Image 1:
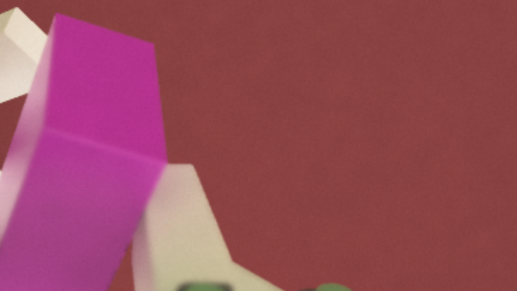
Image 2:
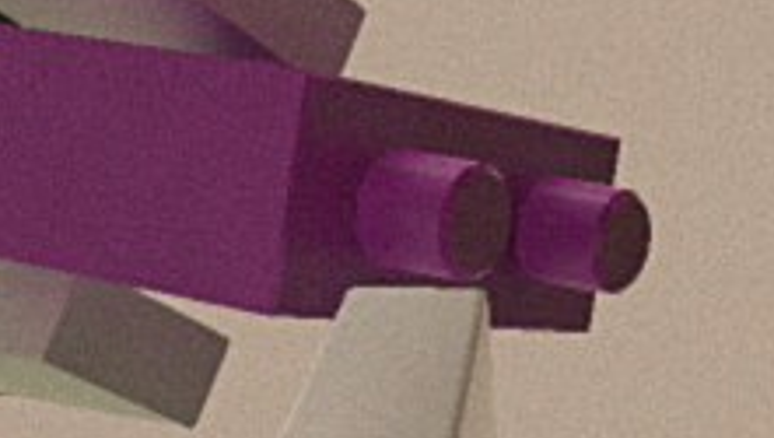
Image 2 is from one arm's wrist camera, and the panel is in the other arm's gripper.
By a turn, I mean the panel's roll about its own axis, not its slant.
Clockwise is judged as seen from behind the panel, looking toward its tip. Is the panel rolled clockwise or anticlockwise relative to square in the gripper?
Clockwise
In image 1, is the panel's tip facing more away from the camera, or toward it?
Away
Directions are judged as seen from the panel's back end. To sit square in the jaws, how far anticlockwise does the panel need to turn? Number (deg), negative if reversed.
17
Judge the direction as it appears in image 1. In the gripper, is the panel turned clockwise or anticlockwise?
Clockwise
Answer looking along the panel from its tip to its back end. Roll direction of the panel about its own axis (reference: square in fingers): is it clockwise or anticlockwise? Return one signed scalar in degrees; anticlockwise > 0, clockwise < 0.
17
